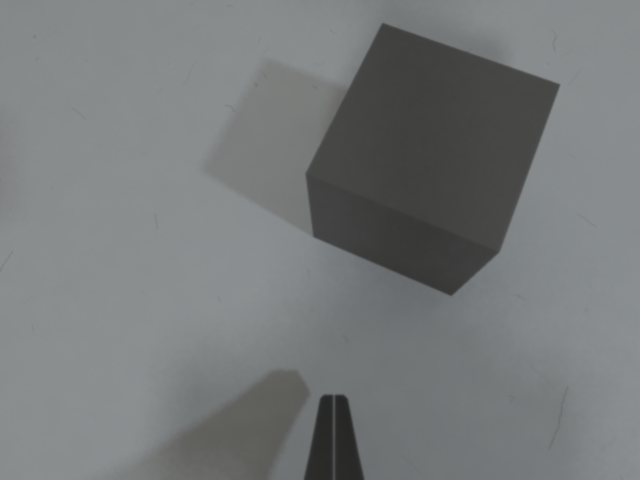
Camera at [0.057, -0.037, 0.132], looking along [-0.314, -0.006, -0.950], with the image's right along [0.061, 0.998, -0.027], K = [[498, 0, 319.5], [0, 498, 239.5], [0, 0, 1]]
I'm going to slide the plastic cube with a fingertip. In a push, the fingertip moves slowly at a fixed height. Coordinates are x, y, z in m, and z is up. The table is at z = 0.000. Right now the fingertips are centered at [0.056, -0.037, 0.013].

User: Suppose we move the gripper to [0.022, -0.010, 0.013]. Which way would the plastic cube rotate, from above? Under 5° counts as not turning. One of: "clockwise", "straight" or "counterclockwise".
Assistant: counterclockwise

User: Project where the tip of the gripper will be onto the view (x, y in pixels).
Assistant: [430, 247]
